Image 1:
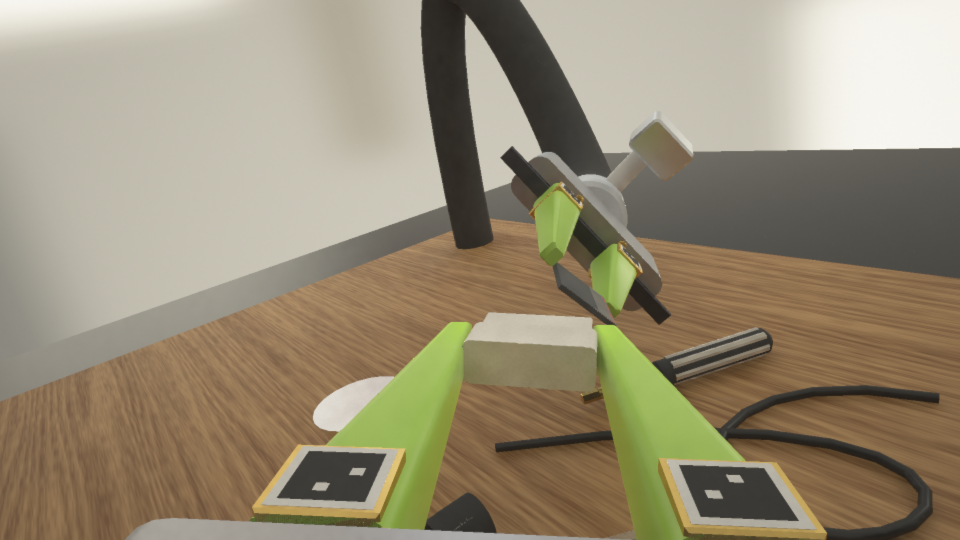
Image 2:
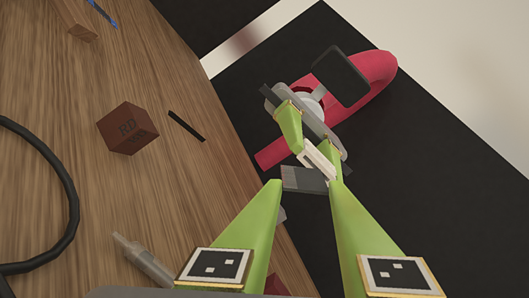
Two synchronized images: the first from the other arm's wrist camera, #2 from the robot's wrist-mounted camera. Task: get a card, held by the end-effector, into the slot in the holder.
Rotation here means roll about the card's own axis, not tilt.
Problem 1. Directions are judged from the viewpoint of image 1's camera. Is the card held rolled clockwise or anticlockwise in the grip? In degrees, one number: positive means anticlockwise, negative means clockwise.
+8.3

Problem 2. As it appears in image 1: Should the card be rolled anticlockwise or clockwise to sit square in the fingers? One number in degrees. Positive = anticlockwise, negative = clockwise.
-8.3

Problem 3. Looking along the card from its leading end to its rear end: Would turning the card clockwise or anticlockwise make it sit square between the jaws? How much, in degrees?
Clockwise, 8.3 degrees

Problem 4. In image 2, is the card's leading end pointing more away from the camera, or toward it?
Away
